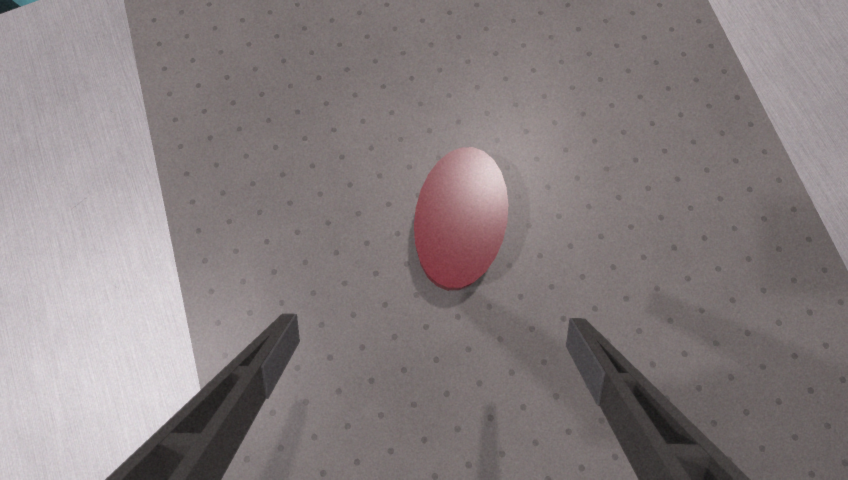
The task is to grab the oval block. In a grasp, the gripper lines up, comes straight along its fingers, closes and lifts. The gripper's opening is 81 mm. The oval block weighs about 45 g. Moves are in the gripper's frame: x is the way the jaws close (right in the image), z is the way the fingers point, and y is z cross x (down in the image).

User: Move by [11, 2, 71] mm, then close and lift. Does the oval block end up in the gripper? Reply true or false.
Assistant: false
